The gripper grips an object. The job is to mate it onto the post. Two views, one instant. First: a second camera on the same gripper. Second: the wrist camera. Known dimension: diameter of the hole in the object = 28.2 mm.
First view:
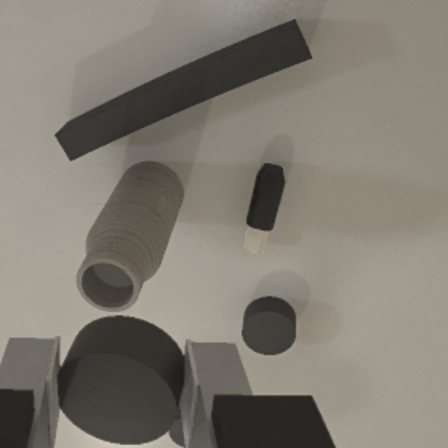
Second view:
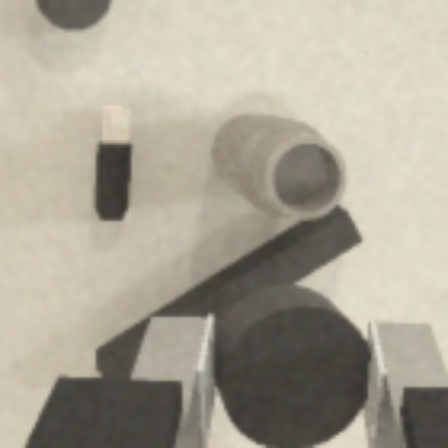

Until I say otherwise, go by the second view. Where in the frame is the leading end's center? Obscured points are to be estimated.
[281, 353]
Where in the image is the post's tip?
[307, 178]
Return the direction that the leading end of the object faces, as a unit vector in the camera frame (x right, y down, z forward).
[-0.19, -0.32, 0.93]
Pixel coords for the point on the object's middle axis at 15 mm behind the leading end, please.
[298, 380]
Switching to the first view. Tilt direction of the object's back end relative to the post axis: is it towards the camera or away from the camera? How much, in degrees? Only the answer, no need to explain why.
0 degrees
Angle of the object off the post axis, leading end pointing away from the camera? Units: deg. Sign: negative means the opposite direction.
0
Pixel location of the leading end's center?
[128, 362]
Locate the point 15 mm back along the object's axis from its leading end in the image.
[115, 400]
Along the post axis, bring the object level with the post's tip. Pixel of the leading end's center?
[173, 232]
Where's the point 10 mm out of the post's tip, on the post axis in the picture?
[100, 299]
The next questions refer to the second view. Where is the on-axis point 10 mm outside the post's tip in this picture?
[315, 182]
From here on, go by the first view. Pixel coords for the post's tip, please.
[107, 286]
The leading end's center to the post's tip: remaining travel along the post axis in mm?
75.8 mm
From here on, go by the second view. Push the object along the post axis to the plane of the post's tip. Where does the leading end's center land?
[228, 270]
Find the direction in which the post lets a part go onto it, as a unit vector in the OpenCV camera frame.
[-0.19, -0.31, 0.93]
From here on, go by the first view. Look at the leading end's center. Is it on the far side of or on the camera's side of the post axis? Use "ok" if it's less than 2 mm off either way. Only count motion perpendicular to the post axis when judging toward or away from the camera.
camera's side
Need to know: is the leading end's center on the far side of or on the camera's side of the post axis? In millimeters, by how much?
camera's side, 35.8 mm
